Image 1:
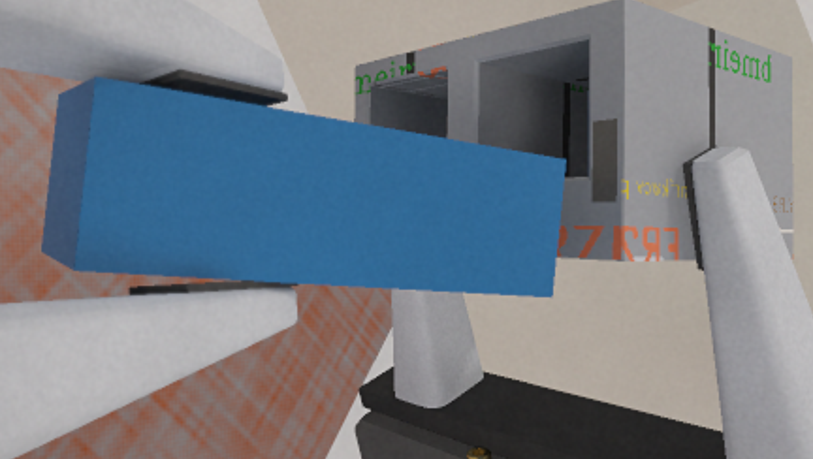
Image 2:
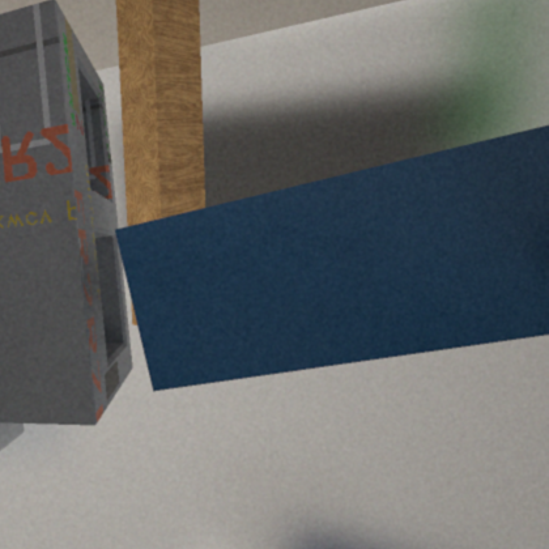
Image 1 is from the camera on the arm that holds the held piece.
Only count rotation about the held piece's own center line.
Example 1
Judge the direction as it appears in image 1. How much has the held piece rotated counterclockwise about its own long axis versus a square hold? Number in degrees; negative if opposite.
-9

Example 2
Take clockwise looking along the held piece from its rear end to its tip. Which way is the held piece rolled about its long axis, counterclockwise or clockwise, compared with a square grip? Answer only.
clockwise

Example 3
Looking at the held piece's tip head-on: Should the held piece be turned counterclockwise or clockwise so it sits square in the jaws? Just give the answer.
clockwise

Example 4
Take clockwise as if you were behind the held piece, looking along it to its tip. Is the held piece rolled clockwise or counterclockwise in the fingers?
clockwise
